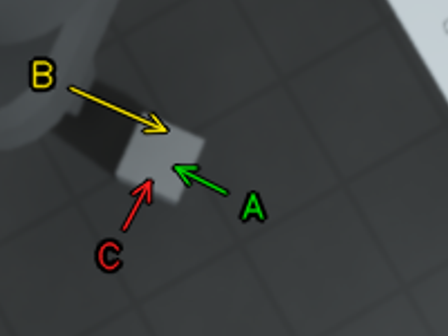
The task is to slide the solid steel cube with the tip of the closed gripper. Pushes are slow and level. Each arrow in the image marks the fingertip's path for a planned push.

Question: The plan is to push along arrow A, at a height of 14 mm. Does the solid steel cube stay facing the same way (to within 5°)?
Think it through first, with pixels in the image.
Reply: The push goes from (225, 192) to (176, 167).
In the image, it goes mostly left.
The center of mass is at (159, 161).
The push's line passes through the center of mass.
Pushing left, through the center of mass, slides it with almost no turn.
Answer: Yes
